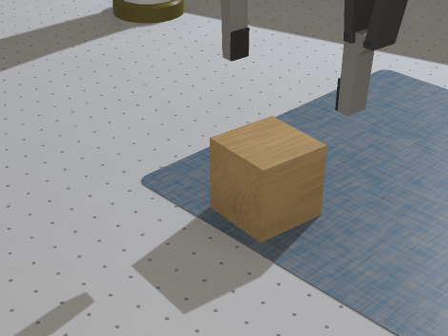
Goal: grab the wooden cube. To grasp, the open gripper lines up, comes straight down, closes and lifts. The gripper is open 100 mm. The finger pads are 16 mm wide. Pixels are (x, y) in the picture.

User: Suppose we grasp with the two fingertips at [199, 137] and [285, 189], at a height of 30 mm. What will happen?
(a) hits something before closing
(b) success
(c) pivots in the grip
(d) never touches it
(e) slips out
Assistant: a
